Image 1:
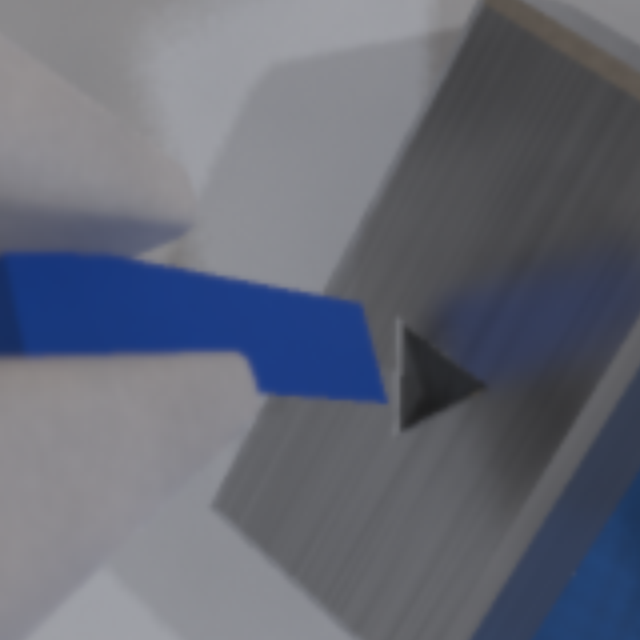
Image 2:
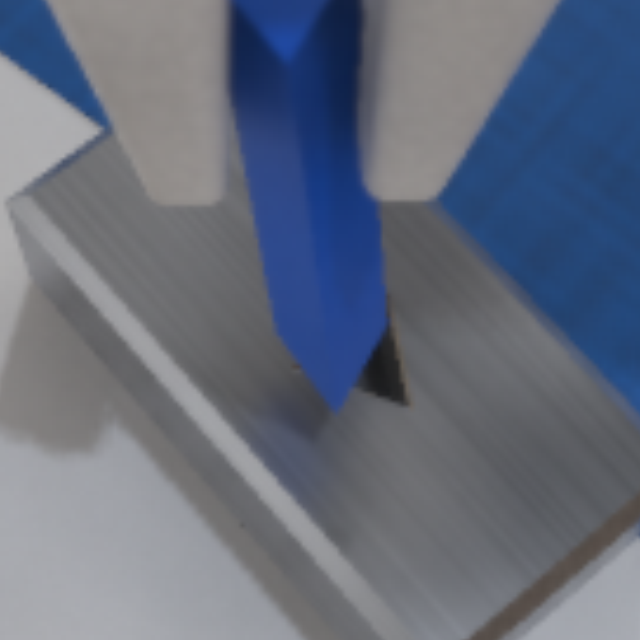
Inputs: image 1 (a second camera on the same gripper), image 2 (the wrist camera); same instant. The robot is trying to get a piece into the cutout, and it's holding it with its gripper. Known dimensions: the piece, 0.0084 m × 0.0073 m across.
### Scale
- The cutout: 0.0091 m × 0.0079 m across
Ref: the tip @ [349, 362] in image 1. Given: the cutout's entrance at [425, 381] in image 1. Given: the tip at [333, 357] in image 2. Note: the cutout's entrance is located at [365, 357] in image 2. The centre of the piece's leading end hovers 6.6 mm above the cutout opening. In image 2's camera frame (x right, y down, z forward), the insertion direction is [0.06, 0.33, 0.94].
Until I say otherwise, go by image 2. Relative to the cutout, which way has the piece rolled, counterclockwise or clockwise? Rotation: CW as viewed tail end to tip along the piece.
Clockwise
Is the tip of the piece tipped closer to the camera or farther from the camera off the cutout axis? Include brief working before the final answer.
If it were straight, the piece would be seen about 21° from end-on
It's seen about 27° from end-on
Its tail end leans 27 - 21 = 6° farther from the camera, so its tip points closer to the camera
=> Closer
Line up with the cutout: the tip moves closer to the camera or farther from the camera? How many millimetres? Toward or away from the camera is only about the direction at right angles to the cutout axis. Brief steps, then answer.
Image 2: tip at [333, 357], cutout at [365, 357]
Image 1: tip at [349, 362], cutout at [425, 381]
Let g be the gap along the axis, d the offset away from image 2's camera, and s the offset to the right in image 2
s ≈ -2.4 mm
In image 2 it looks -0.3 mm out along the axis: 0.36 g + 0.93 d + 0.02 s = -0.3
In image 1 it looks 5.9 mm out along the axis: 0.51 g - 0.86 d - 0.02 s = 5.9
Solving: g = 6.7 mm, d = -2.9 mm
=> 2.9 mm farther
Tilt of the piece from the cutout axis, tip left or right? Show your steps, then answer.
Tip at [333, 357]
30 mm back along its center line: [302, 130]
If it were straight, that would be at [349, 176]
The difference has a component of 52.1 px left
At about 16.96 px/mm, that's 52.1 / 16.96 = 3.1 mm
Its tail end leans asin(3.1 / 30) = 6° that way, so its tip points right
=> Right
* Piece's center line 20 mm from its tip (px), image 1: [210, 345]
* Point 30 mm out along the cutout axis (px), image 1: [198, 412]
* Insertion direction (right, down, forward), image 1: [0.56, -0.04, 0.83]
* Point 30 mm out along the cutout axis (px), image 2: [388, 188]
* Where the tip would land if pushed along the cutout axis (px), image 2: [330, 387]
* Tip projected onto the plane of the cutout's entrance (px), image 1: [392, 357]
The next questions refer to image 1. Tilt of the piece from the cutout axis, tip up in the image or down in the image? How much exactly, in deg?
6 deg down
